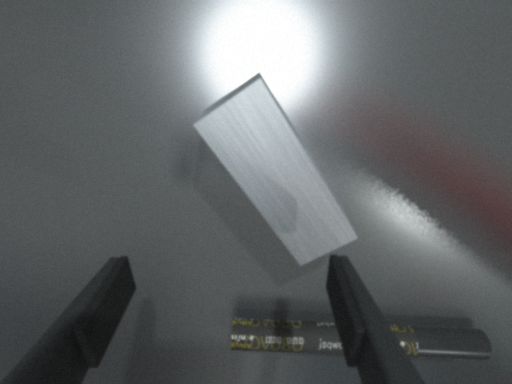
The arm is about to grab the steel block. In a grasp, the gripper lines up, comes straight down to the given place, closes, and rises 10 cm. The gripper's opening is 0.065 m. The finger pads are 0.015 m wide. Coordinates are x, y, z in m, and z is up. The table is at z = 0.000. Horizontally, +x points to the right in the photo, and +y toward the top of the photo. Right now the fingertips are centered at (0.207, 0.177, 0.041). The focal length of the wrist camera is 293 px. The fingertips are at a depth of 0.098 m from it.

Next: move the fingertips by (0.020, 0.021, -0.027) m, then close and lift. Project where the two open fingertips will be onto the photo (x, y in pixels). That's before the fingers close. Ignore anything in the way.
(199, 181) and (370, 180)

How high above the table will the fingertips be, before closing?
0.015 m

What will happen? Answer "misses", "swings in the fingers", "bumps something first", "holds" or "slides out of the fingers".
holds

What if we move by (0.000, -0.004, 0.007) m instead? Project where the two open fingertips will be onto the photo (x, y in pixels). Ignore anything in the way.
(126, 296) and (330, 295)

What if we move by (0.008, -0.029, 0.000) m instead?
(167, 329) and (338, 328)

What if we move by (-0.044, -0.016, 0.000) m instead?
(20, 305) and (199, 305)

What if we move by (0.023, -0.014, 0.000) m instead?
(204, 301) and (387, 300)

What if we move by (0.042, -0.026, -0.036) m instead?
(258, 260) and (393, 259)

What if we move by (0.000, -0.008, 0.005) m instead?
(131, 301) and (328, 300)
